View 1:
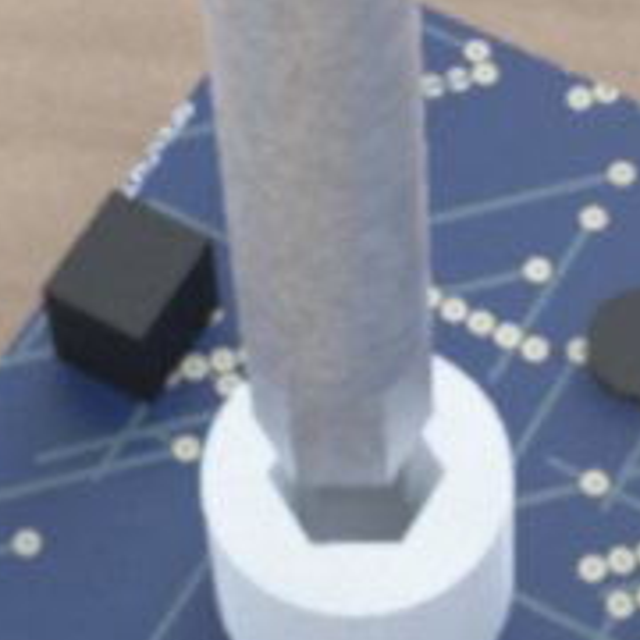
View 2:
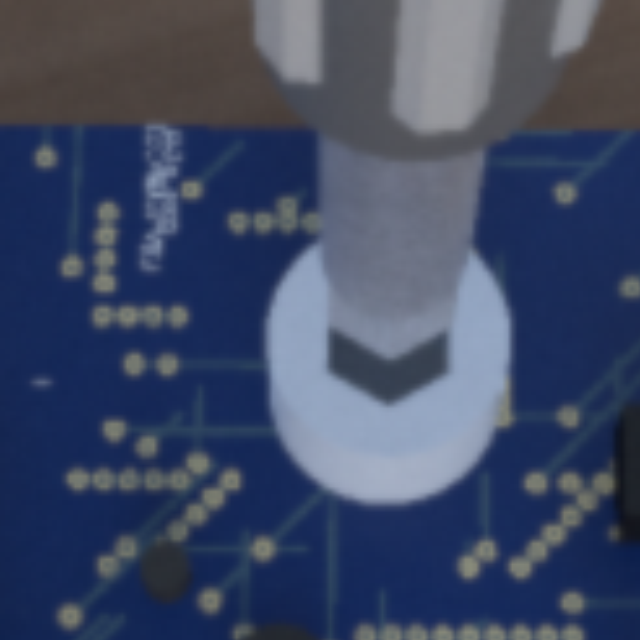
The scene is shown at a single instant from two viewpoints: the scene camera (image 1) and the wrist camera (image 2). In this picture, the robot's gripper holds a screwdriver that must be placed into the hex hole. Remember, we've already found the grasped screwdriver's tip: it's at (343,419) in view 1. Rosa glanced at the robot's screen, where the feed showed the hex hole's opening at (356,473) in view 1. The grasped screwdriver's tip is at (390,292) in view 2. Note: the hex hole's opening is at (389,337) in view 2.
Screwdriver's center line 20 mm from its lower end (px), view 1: (327,213)
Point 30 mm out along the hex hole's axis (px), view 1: (332,176)
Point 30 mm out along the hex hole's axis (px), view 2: (397,190)
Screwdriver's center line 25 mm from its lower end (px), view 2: (400,170)
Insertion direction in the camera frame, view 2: [-0.03, 0.45, 0.89]
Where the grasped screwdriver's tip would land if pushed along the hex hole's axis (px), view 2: (388,325)
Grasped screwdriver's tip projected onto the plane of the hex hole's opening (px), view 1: (349,485)

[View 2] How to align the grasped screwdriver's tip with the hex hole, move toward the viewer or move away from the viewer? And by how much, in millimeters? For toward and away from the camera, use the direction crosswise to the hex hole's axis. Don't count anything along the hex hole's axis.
Toward, 1 mm

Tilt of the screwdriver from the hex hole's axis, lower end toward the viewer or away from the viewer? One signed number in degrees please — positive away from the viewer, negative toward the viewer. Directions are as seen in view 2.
1

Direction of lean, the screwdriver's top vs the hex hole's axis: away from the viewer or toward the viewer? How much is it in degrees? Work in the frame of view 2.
Toward, 1 degree
